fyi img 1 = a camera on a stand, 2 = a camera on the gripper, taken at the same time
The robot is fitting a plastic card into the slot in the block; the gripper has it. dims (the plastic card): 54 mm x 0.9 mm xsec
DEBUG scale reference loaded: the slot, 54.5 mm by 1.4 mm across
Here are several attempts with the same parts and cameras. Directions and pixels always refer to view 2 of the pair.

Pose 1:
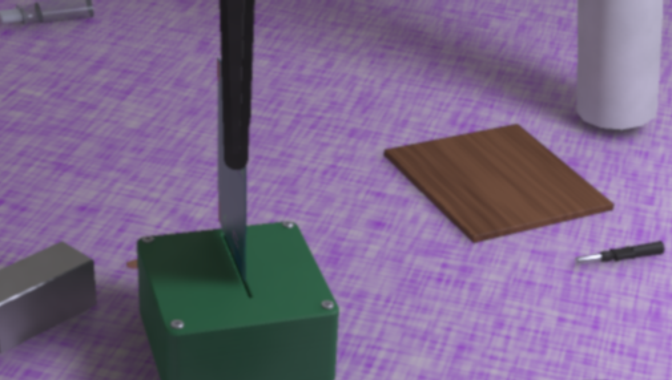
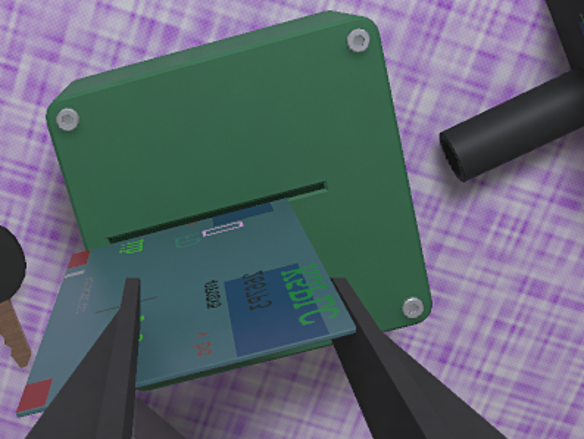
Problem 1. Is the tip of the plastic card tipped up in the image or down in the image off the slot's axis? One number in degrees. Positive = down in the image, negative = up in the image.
0
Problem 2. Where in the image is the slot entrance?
x=216, y=214
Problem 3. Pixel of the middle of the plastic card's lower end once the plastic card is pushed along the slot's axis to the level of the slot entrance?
x=178, y=225

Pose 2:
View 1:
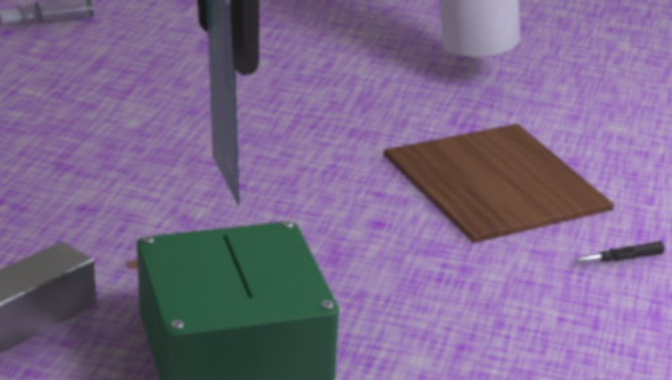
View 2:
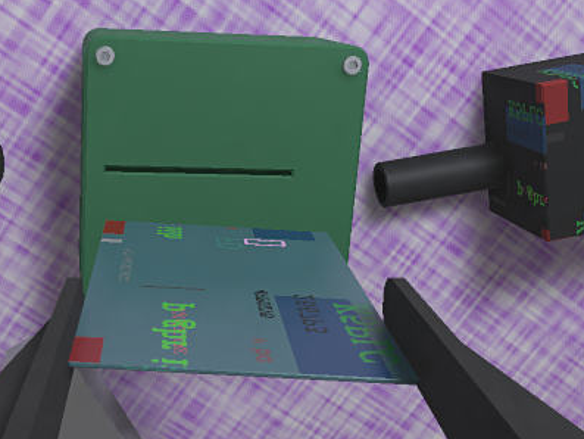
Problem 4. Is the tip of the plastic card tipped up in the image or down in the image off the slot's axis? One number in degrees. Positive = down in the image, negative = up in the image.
0
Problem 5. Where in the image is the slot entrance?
x=199, y=171
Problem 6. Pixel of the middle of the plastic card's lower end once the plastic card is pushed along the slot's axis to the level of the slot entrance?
x=192, y=187

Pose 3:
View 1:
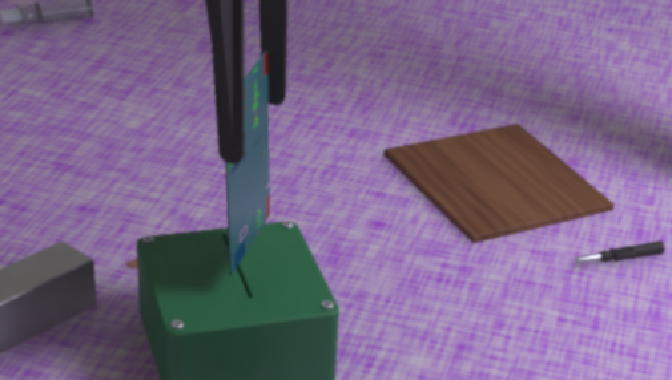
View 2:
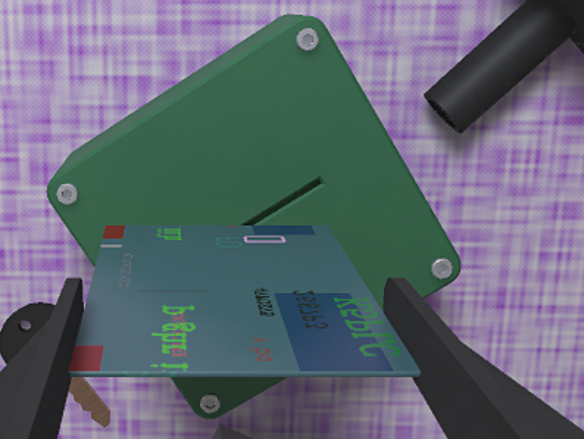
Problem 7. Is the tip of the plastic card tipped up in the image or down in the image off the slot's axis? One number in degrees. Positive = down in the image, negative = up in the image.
-2
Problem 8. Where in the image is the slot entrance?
x=228, y=238
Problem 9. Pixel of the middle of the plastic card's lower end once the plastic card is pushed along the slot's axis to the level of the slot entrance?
x=215, y=217
